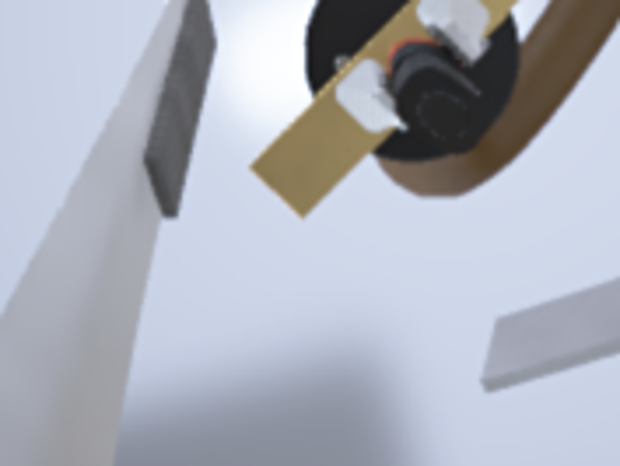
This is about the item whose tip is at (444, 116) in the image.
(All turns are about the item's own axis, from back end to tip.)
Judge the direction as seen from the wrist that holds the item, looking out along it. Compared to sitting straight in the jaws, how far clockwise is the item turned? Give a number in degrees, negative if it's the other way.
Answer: 10.2
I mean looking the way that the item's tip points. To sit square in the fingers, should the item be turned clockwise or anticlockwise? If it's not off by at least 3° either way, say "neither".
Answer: anticlockwise
